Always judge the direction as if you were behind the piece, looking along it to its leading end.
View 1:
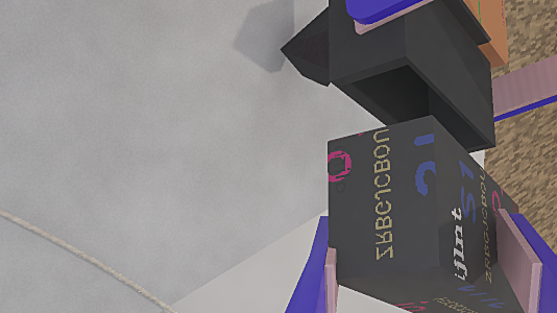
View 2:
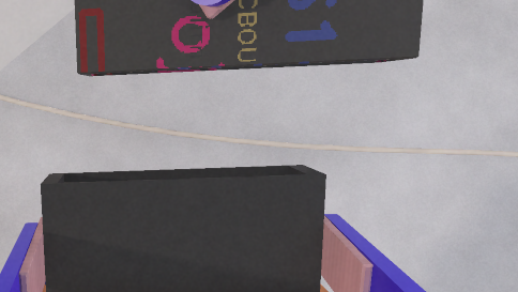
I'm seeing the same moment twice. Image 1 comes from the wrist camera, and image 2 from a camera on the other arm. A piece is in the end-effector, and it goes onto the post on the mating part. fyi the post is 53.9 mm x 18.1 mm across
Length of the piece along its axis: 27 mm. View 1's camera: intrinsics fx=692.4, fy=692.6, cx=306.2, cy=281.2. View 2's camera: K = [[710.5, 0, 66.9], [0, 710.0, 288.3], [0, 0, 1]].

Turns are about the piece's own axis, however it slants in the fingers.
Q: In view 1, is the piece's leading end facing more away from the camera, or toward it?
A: Away
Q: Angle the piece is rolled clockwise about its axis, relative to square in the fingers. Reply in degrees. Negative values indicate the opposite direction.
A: -26
